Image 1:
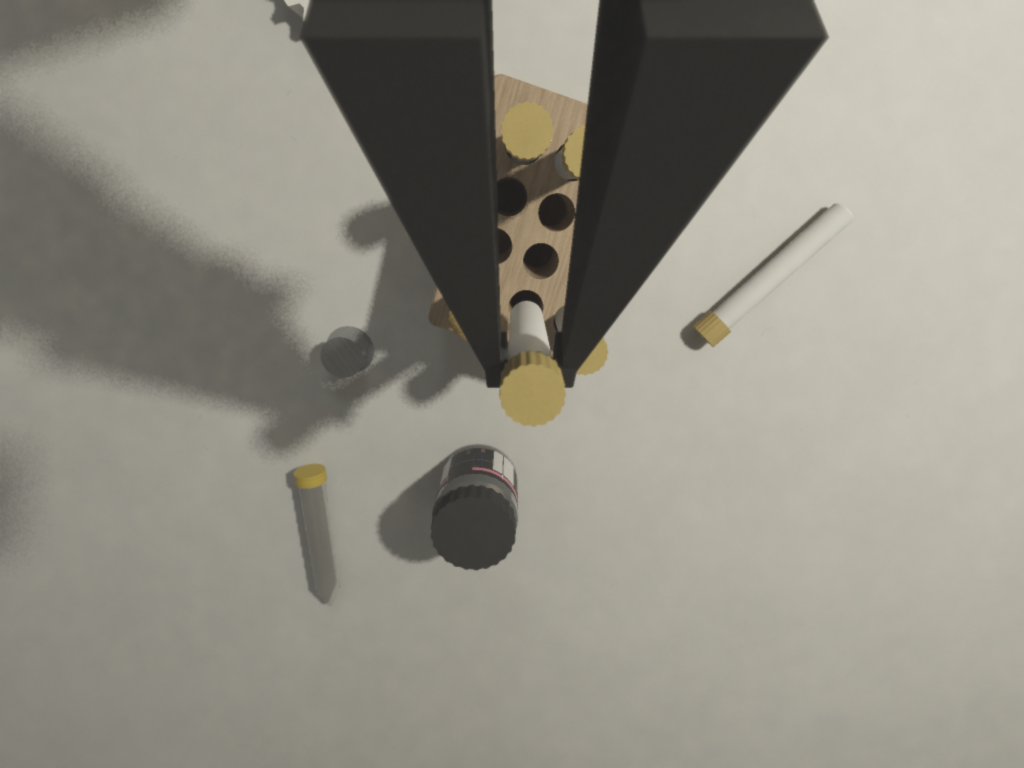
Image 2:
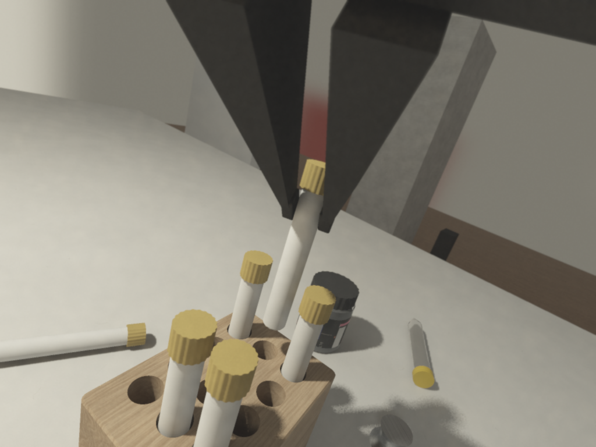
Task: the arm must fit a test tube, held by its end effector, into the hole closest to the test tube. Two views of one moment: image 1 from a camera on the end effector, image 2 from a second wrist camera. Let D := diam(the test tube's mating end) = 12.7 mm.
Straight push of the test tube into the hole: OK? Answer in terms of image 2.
Yes. It's lined up and straight, so push it straight in.

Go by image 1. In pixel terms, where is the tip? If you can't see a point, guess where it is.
(526, 316)

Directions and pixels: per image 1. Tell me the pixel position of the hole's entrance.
(526, 307)

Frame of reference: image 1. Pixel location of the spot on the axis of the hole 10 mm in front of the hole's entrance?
(526, 312)

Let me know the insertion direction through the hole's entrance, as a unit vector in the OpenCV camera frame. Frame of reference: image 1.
[0.00, -0.33, 0.95]

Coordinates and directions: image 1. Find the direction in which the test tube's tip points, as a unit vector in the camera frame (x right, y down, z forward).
[0.01, -0.32, 0.95]

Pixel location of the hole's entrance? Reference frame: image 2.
(265, 349)

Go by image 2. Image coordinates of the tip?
(273, 323)

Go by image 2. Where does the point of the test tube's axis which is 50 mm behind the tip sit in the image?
(299, 243)

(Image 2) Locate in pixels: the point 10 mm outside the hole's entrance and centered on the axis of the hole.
(269, 336)

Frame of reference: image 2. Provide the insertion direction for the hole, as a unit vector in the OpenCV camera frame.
[-0.27, 0.90, 0.34]

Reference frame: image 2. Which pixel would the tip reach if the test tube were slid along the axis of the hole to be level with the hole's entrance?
(265, 350)

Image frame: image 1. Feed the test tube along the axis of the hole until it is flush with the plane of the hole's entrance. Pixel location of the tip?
(525, 307)

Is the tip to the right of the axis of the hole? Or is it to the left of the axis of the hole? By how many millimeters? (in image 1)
0 mm
